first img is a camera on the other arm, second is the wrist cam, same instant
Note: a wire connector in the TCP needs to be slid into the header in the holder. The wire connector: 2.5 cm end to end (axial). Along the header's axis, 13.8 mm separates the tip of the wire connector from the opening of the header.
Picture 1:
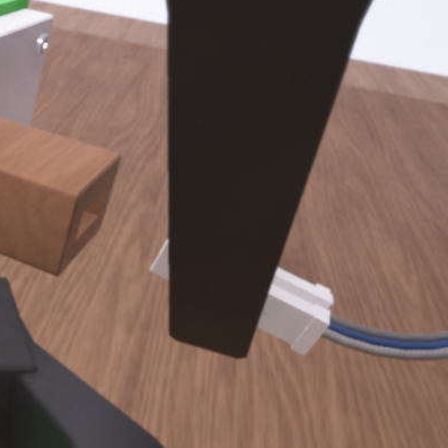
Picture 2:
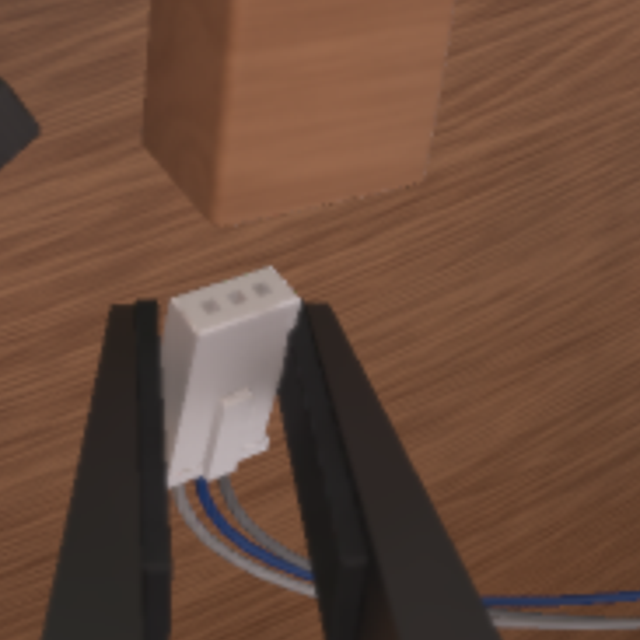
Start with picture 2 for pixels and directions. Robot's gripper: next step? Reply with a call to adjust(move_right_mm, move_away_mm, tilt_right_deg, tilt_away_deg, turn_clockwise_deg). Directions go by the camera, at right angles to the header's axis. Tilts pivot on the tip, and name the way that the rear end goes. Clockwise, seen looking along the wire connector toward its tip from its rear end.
adjust(2.8, 3.4, 4, -8, -5)

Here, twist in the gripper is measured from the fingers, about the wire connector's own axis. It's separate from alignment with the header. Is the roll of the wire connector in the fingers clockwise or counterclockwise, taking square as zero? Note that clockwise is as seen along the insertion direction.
clockwise
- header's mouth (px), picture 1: (91, 214)
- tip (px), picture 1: (164, 244)
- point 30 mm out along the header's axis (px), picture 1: (269, 276)
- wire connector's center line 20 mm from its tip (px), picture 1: (286, 305)
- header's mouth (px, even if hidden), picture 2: (282, 163)
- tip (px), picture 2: (236, 297)
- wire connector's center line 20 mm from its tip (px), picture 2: (207, 424)
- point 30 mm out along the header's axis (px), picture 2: (251, 401)
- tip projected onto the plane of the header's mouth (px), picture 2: (250, 178)
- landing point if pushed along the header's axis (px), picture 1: (85, 215)

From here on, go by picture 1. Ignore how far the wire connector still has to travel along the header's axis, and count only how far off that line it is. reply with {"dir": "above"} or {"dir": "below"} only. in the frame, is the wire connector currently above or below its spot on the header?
{"dir": "below"}

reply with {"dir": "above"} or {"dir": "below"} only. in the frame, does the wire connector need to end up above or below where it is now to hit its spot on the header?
{"dir": "above"}
